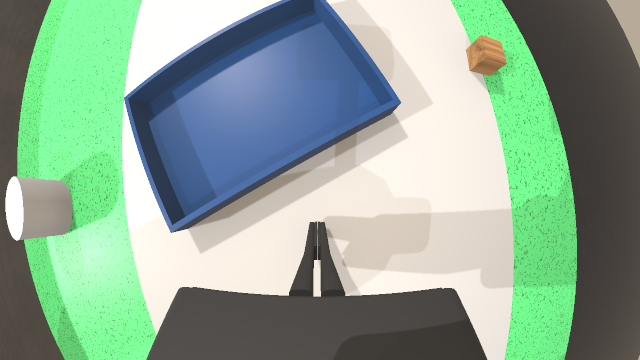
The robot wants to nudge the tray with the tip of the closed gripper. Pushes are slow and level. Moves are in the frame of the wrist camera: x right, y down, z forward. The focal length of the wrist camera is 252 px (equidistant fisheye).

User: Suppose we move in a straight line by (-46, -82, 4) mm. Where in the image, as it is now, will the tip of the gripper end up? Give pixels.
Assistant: (252, 111)

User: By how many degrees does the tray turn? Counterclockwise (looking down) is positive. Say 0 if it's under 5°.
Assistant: 0

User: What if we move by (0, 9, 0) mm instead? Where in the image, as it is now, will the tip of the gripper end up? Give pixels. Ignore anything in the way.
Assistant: (317, 241)
